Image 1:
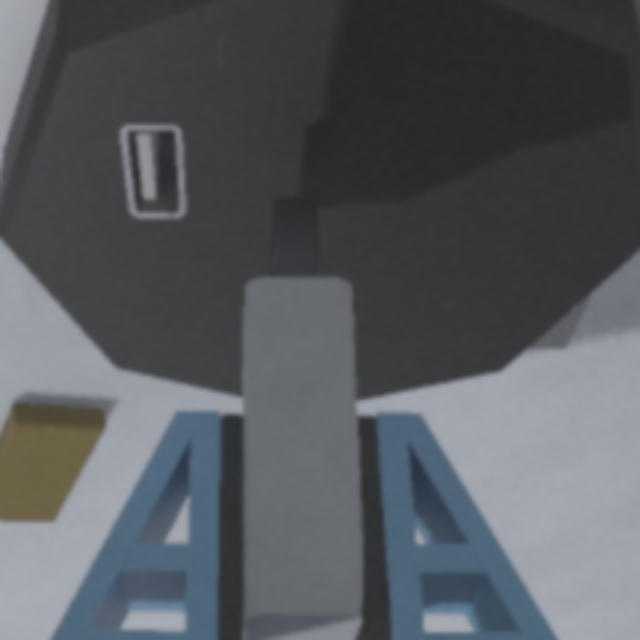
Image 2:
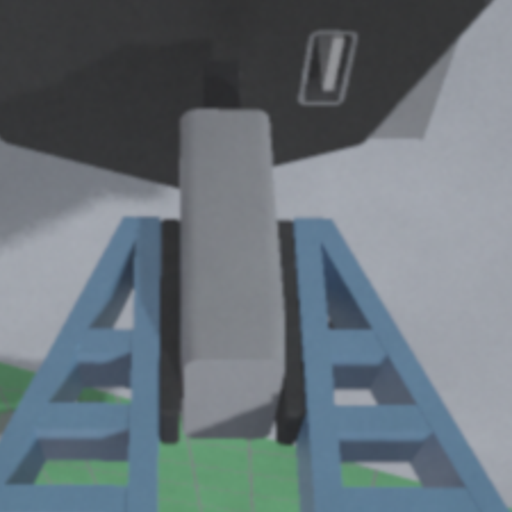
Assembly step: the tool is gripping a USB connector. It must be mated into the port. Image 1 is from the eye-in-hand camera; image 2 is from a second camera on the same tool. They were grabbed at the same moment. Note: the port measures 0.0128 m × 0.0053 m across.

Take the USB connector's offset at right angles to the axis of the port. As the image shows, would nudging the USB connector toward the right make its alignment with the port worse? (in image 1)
Yes
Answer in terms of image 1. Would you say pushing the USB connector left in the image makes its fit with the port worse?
No
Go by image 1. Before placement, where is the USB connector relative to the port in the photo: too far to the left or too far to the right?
It's too far to the right.
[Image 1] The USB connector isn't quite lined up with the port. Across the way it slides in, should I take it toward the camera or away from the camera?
toward
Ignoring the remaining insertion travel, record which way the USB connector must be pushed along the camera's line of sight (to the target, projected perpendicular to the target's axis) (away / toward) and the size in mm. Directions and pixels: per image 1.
Toward, 1.7 mm
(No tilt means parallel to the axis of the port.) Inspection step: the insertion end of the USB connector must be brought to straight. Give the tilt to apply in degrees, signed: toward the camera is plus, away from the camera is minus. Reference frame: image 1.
-3°
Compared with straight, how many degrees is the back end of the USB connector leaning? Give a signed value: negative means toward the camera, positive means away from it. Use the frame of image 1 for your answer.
+3°
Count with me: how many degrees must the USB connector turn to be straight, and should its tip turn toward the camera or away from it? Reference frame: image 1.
3 degrees, away from the camera.
